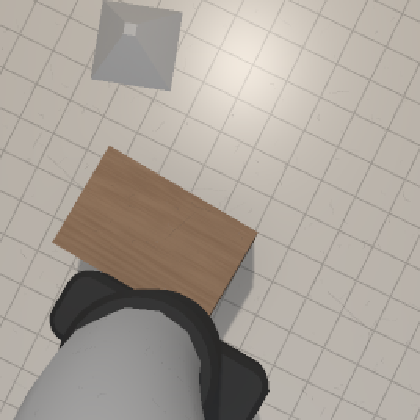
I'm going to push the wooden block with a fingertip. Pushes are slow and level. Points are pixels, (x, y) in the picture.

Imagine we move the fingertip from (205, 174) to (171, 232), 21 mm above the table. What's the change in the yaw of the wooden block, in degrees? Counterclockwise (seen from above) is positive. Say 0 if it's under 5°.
0
